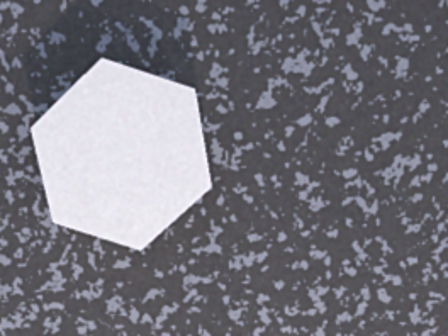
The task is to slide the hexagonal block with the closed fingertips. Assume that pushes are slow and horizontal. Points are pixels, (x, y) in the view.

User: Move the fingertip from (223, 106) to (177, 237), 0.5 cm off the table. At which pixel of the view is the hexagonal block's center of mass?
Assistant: (121, 158)

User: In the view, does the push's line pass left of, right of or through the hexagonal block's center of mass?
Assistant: Right of it

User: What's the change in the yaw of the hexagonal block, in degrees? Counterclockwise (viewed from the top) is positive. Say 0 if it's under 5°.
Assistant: -26
